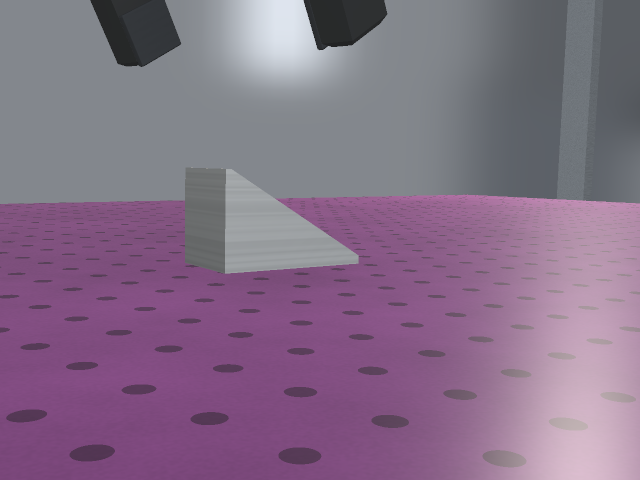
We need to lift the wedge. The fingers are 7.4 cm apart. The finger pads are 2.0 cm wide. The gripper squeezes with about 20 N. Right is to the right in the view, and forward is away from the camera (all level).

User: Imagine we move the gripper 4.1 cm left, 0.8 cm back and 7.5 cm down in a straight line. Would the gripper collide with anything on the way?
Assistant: Yes
